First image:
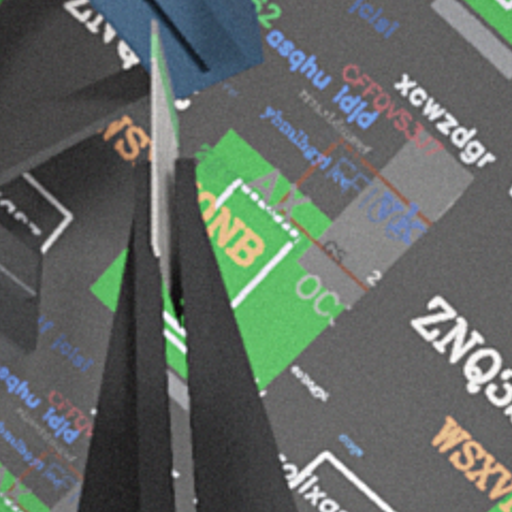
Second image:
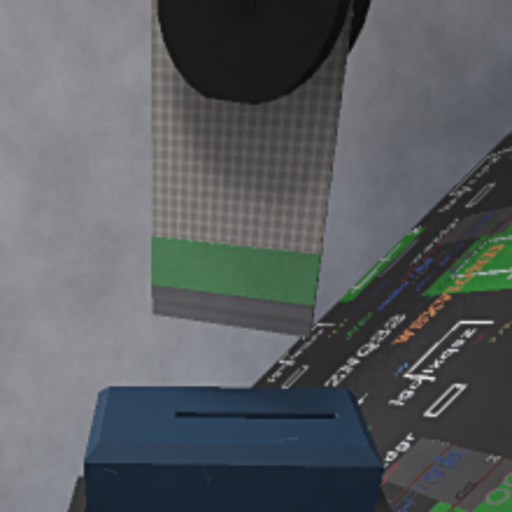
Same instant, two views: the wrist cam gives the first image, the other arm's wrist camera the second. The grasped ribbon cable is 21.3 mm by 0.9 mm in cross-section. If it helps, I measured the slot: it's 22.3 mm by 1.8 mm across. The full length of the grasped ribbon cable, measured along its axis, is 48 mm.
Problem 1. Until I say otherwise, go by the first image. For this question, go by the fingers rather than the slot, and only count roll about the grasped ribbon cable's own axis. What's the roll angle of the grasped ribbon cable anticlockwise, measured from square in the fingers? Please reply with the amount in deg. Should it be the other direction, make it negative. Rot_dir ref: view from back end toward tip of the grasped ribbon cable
+8
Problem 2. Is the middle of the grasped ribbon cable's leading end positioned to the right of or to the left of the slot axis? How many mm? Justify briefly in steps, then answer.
Tip at (164, 66), slot at (178, 37)
Gap along the axis ≈ 13.0 mm
Pushed straight in, it lands at (164, 21)
Its miss has a component of 13.6 px to the left
Scale that way ≈ 5.28 px/mm
Offset = 13.6 / 5.28 = 2.6 mm
Answer: Left, 2.6 mm
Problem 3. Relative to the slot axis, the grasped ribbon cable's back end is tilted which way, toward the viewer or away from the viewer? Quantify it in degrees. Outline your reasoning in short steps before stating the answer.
If it were straight, the grasped ribbon cable would be seen about 41° from end-on
It's seen about 41° from end-on
Its back end leans 41 - 41 = 0°
Answer: 0°
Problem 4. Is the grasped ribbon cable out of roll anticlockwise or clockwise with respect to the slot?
Clockwise
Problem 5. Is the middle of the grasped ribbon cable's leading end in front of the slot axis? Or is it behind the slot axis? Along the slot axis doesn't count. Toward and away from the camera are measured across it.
In front
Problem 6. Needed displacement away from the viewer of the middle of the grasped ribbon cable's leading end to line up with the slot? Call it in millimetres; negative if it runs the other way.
+3.8
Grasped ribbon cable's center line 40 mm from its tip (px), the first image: (167, 244)
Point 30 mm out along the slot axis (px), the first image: (181, 149)
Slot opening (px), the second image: (255, 414)
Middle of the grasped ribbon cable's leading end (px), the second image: (228, 324)
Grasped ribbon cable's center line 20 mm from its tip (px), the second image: (239, 152)
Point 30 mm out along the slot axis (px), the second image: (276, 180)
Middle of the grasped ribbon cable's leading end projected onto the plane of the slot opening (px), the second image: (223, 415)
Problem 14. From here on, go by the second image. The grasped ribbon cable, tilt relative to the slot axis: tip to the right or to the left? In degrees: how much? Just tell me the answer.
0°
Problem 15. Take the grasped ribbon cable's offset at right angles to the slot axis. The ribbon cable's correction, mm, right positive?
4.5 mm
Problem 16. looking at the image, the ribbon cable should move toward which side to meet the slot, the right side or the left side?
the right side
